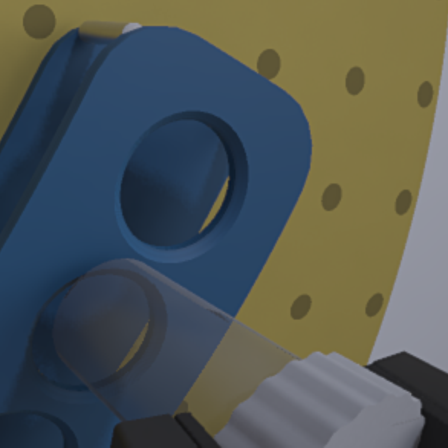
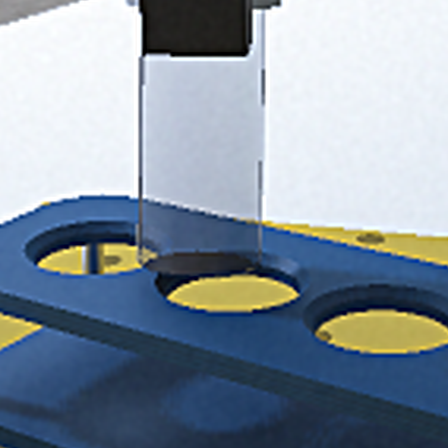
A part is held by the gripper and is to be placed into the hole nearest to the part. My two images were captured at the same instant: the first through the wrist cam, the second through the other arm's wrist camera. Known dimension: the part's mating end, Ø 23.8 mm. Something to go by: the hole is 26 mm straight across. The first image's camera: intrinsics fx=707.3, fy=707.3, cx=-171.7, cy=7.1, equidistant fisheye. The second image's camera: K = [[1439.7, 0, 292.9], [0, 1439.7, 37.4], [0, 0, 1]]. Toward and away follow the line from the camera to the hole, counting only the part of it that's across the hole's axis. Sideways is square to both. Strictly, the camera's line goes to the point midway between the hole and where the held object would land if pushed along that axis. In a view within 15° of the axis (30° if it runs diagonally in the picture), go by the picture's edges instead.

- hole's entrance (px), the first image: (98, 339)
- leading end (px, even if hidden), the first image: (107, 315)
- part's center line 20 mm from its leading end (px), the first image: (164, 360)
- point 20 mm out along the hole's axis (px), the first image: (137, 387)
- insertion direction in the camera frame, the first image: [0.00, 0.00, 1.00]
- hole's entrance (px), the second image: (232, 279)
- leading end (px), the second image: (199, 264)
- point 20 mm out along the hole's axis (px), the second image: (231, 180)
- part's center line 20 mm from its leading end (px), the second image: (201, 162)
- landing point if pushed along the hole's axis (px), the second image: (200, 278)
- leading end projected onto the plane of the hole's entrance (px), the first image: (102, 309)
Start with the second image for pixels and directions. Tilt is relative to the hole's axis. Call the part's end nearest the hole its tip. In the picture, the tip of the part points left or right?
left
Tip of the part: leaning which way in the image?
Left
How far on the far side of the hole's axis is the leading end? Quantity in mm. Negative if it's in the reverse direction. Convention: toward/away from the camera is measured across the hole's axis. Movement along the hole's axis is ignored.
1.0
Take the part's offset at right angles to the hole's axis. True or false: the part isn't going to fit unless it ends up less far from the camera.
True
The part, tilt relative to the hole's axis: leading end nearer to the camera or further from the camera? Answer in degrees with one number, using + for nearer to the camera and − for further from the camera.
8
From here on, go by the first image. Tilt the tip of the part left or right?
Right
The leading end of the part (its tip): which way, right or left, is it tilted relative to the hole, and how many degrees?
Left, 6°
